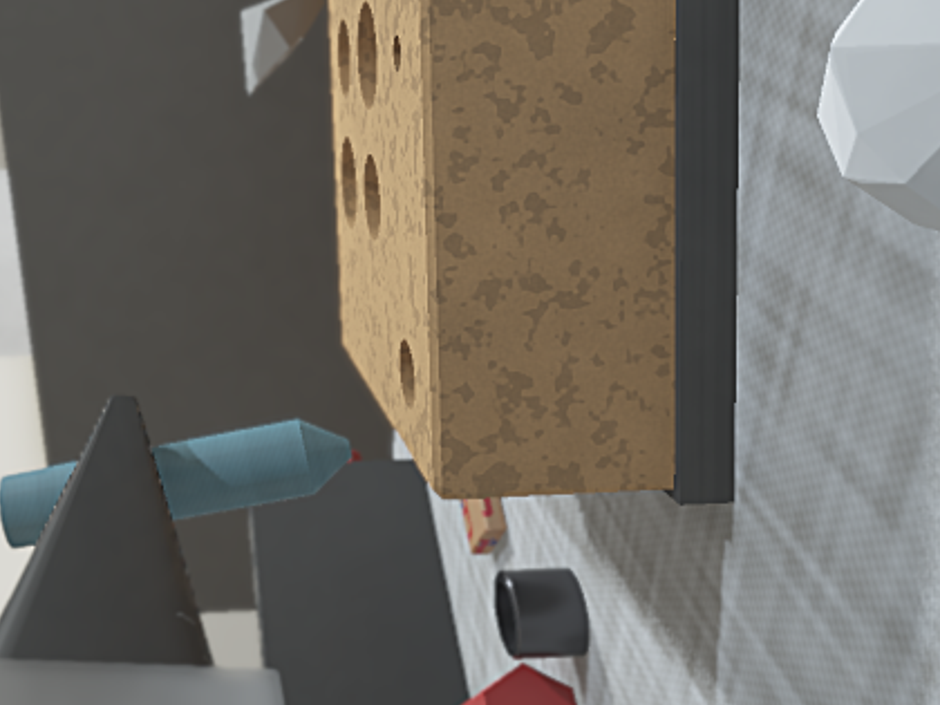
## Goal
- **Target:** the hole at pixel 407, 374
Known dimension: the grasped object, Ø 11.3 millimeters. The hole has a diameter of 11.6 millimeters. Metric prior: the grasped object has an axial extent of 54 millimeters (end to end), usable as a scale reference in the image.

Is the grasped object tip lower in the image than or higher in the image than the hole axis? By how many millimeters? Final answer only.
lower, 11.0 mm

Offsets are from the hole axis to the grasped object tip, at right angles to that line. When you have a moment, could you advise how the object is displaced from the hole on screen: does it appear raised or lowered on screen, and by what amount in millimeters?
Lowered, 11.0 mm

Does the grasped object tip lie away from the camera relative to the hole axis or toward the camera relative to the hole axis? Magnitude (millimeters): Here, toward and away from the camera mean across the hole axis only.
toward, 10.7 mm

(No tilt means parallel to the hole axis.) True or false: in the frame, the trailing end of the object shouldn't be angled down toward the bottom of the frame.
True

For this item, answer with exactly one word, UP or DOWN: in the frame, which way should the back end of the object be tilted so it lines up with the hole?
UP

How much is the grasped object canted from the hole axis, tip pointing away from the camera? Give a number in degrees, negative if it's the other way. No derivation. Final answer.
-5

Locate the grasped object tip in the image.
(350, 448)

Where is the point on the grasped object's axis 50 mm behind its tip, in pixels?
(32, 507)

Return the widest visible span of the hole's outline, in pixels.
71 px

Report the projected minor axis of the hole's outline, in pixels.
14 px

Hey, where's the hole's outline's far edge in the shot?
(400, 375)

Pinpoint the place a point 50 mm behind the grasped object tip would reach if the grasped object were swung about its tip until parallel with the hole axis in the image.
(23, 465)
